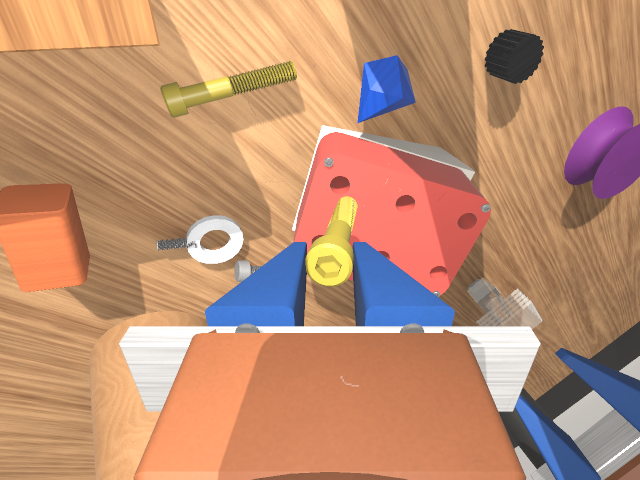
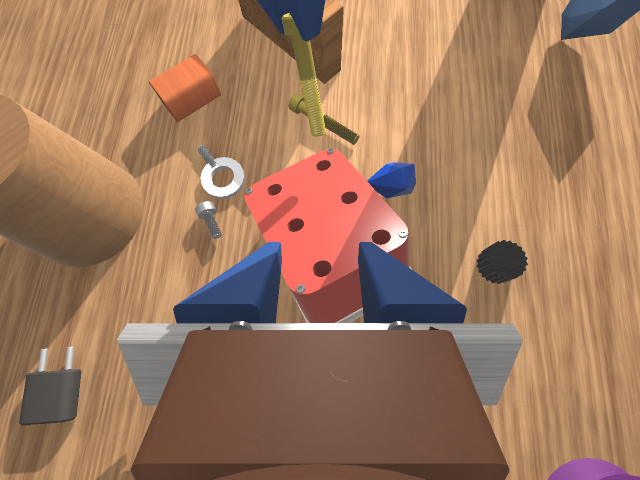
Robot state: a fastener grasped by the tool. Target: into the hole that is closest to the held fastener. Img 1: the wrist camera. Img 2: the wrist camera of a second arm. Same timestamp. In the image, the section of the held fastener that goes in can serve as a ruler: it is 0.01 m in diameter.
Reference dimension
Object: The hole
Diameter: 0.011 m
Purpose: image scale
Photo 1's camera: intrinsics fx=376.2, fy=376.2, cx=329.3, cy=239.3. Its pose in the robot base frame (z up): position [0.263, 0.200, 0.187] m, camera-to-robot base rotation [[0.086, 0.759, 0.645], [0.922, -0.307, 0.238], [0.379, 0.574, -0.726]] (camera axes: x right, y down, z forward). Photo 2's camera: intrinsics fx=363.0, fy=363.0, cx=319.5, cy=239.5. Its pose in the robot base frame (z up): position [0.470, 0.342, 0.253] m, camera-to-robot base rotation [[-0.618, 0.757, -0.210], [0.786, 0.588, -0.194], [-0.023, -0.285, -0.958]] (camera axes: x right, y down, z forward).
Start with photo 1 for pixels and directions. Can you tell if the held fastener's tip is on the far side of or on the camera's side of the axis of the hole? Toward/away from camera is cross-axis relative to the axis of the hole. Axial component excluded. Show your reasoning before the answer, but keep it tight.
Photo 1: tip at [347, 205], hole at [340, 185]
Photo 2: tip at [318, 133], hole at [323, 165]
Let g be the gap along the axis, d the offset away from photo 1's camera, and s the offset to the right in photo 1
s ≈ 2.9 mm
In photo 1 it looks 10.0 mm out along the axis: 0.39 g + 0.92 d - 0.02 s = 10.0
In photo 2 it looks 20.4 mm out along the axis: 0.77 g - 0.4 d - 0.51 s = 20.4
Solving: g = 27.9 mm, d = -0.9 mm
Answer: Camera's side
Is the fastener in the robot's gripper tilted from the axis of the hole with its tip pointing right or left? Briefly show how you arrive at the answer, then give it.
Tip at [347, 205]
50 mm back along its center line: [334, 246]
If it were straight, that would be at [352, 265]
The difference has a component of 16.3 px left
At about 2.74 px/mm, that's 16.3 / 2.74 = 5.9 mm
Its tail end leans asin(5.9 / 50) = 7° that way, so its tip points right
Answer: Right
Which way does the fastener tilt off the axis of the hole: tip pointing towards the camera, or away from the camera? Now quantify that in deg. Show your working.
Tip at [347, 205]
50 mm back along its center line: [334, 246]
If it were straight, that would be at [352, 265]
The difference has a component of 19.0 px towards the camera
At about 2.28 px/mm, that's 19.0 / 2.28 = 8.3 mm
Its tail end leans asin(8.3 / 50) = 10° that way, so its tip points away from the camera
Answer: 10° away
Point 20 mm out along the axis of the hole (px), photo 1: [341, 201]
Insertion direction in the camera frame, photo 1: [0.00, -0.52, 0.86]
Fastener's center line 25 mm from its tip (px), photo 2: [311, 94]
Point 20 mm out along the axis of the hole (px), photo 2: [317, 142]
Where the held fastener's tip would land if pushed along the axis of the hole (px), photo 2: [327, 165]
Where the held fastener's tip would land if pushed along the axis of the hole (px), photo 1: [345, 183]
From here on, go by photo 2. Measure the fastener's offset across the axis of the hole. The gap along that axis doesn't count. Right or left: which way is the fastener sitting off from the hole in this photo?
right
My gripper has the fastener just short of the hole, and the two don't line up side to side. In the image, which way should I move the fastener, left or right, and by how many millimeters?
Left, 2.6 mm
